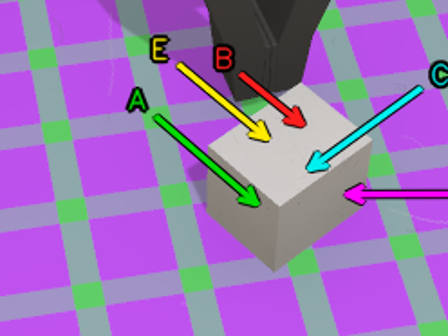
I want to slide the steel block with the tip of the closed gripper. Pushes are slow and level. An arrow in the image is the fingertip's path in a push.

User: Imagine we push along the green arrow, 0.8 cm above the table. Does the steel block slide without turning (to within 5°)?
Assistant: No
